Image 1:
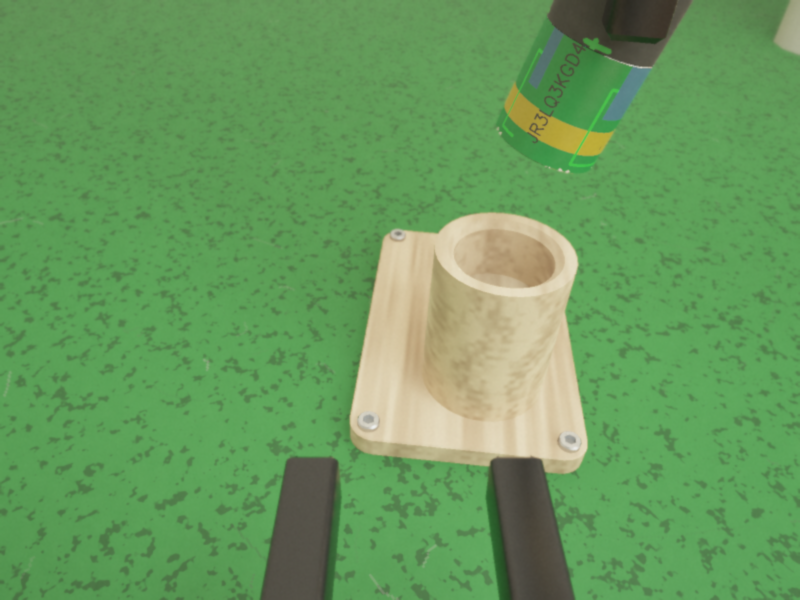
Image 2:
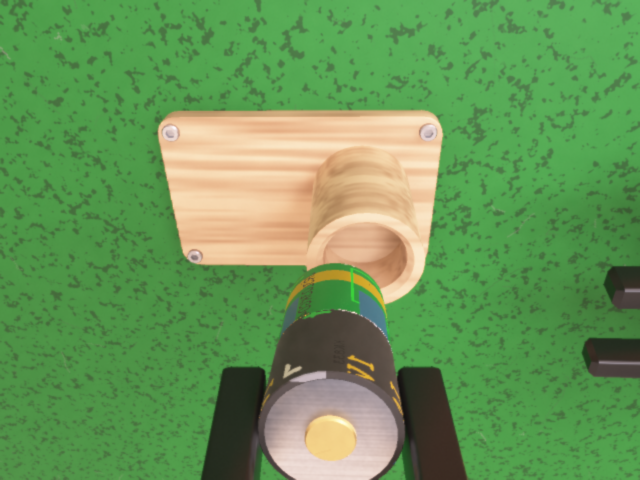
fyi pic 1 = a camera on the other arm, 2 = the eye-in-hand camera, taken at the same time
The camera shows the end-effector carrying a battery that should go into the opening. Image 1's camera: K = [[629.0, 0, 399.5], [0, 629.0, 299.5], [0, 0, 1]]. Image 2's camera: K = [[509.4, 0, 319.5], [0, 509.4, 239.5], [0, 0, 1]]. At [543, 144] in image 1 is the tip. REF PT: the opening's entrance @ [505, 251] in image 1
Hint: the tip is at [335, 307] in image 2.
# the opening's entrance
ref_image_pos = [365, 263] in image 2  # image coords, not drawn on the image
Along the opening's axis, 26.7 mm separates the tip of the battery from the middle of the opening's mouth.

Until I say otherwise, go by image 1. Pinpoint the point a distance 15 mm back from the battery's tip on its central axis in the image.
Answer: [573, 88]

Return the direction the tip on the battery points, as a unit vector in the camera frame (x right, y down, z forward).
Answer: [-0.32, 0.71, 0.62]

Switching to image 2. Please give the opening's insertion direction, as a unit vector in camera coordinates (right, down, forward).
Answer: [0.04, -0.57, 0.82]

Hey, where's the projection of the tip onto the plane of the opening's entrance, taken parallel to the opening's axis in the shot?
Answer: [336, 248]

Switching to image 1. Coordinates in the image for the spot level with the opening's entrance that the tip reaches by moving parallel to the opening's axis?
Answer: [524, 234]

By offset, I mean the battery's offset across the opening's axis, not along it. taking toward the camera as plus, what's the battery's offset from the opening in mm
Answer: -9.8 mm

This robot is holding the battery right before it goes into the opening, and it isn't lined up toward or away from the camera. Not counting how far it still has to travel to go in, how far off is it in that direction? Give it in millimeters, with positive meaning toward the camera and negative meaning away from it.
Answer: -9.8 mm

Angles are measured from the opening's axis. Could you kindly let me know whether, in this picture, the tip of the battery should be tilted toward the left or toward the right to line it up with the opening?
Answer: The tip should be tilted toward the right.

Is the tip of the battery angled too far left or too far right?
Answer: Too far left

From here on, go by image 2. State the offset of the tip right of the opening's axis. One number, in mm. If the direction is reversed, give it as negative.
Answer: -8.8

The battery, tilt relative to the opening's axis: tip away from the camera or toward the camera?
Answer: Away

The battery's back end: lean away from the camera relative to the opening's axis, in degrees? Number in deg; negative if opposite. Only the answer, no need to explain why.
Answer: -16
